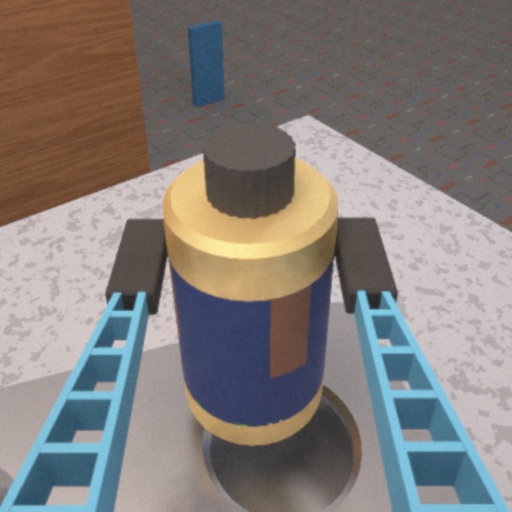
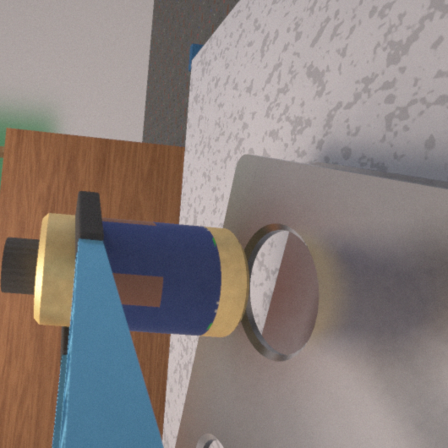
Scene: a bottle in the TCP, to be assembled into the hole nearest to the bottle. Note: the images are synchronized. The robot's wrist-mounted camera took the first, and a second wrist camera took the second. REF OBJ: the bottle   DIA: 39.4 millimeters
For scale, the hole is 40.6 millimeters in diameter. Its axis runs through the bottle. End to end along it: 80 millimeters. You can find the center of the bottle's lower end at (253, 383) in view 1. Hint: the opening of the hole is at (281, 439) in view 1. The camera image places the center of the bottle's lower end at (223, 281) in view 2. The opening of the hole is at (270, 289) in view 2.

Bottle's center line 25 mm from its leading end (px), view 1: (252, 324)
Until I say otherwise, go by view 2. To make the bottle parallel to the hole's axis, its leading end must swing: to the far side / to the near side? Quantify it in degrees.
0°
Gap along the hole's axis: 0.9 cm
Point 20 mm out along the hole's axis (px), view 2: (211, 284)
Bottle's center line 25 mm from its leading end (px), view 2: (157, 276)
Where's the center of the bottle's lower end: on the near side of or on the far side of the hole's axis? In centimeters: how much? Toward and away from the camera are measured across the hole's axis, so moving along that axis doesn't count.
1.4 cm to the far side
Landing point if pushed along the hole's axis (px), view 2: (248, 283)
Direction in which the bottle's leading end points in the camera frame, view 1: [0.02, 0.84, 0.54]
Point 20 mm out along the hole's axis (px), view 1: (283, 395)
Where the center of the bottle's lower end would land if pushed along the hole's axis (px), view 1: (253, 403)
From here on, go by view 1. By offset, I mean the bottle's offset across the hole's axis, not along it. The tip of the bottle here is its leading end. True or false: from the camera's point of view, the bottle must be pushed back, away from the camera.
False
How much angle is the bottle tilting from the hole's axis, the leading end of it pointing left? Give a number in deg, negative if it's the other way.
-1
